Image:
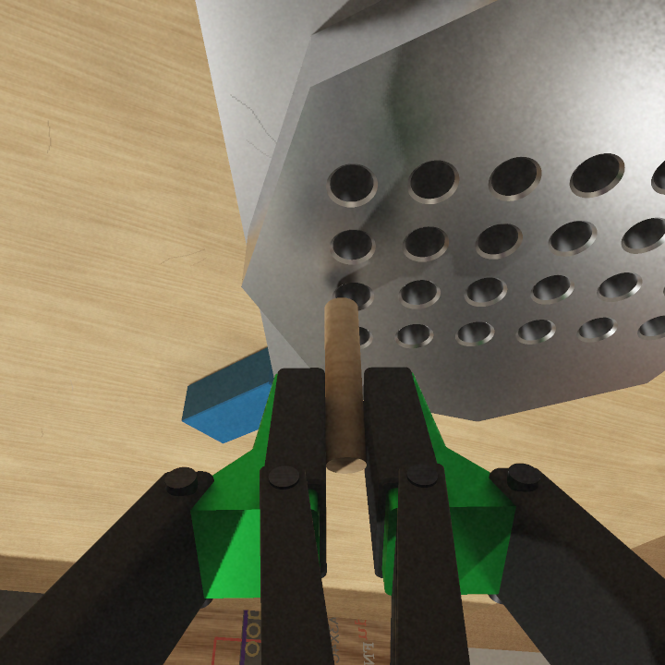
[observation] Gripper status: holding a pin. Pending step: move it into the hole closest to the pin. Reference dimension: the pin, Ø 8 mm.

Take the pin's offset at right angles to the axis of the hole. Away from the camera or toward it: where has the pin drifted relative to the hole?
Toward it

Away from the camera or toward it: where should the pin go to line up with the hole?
Away from it

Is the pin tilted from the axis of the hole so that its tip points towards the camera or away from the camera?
towards

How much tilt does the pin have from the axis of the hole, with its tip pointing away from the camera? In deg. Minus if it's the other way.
-2.9

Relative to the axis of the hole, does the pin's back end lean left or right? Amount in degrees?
left, 0.2°

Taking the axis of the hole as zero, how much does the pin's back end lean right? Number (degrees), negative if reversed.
-0.2

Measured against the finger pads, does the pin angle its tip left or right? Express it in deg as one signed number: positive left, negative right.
0.0

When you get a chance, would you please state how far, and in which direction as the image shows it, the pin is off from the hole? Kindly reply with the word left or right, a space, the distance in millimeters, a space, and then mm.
left 3.0 mm

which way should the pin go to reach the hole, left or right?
right
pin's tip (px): [341, 308]
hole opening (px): [353, 297]
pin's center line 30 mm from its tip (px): [344, 420]
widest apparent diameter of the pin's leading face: 33 px
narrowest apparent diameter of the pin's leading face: 21 px
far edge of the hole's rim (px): [353, 309]
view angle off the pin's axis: 50.9°
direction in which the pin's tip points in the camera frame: [-0.02, -0.80, 0.60]
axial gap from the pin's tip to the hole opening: 4.9 mm
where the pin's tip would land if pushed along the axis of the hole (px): [340, 293]
